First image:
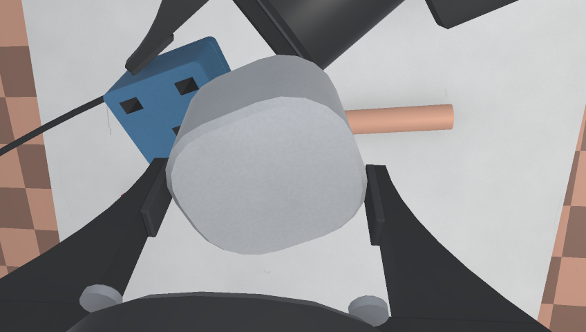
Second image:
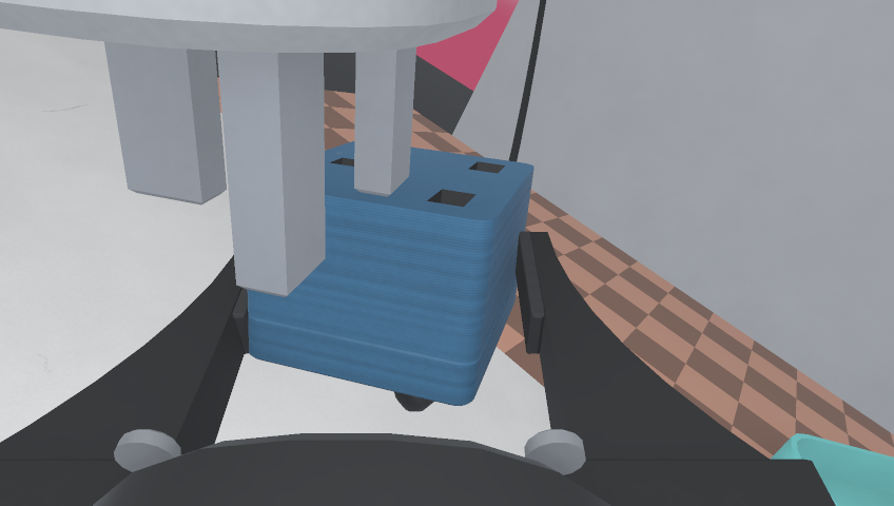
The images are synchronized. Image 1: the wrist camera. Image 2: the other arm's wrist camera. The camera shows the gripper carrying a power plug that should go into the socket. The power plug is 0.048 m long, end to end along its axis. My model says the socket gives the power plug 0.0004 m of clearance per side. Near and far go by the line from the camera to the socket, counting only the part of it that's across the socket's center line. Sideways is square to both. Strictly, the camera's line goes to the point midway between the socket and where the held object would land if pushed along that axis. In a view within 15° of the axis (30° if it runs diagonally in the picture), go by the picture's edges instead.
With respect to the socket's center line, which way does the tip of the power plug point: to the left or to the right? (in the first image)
Left
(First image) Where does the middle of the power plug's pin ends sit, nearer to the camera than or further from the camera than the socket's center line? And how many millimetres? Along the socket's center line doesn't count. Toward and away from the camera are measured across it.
Nearer, 22 mm
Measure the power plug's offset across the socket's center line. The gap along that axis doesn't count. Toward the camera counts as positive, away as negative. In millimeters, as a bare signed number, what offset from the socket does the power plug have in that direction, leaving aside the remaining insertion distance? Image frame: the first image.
22
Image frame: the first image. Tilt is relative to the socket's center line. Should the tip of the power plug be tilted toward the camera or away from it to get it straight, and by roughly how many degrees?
Toward the camera, 5°
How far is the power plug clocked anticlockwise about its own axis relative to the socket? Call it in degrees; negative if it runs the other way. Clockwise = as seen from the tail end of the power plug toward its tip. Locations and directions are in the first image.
1
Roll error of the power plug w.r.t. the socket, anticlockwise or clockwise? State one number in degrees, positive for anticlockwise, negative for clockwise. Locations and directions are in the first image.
1
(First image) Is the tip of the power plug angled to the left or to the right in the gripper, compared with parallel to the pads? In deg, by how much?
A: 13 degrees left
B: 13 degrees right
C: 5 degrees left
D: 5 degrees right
C
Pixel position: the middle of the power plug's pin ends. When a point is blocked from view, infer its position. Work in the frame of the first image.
(268, 103)
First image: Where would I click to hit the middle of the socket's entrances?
(172, 119)
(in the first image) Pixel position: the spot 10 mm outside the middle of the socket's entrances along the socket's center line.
(164, 134)
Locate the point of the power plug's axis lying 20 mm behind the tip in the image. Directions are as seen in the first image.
(268, 132)
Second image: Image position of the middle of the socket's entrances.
(409, 171)
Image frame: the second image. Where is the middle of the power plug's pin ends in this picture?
(248, 206)
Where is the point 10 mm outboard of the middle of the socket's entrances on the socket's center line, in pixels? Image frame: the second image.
(414, 102)
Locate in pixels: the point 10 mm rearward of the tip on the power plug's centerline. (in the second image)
(241, 100)
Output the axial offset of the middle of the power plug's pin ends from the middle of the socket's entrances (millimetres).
2 mm
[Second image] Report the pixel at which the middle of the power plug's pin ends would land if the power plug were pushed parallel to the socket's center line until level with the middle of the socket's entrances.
(248, 231)
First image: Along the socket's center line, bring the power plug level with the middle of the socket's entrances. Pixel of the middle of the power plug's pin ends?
(269, 100)
